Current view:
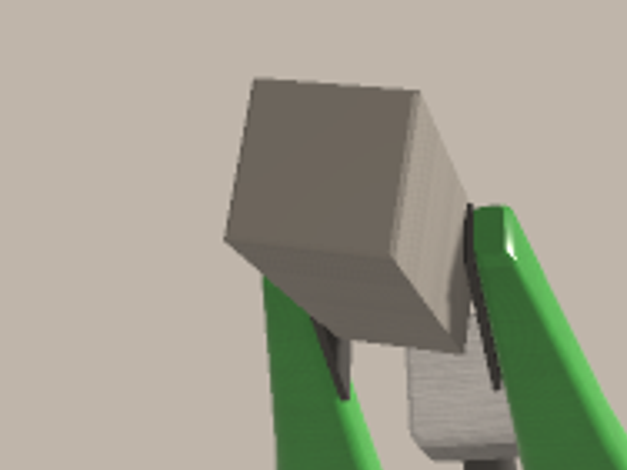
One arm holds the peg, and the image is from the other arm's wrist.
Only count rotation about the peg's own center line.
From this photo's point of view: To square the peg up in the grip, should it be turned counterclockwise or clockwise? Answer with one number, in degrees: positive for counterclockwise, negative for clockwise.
+12
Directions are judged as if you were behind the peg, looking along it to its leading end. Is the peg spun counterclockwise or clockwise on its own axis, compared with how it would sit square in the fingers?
counterclockwise
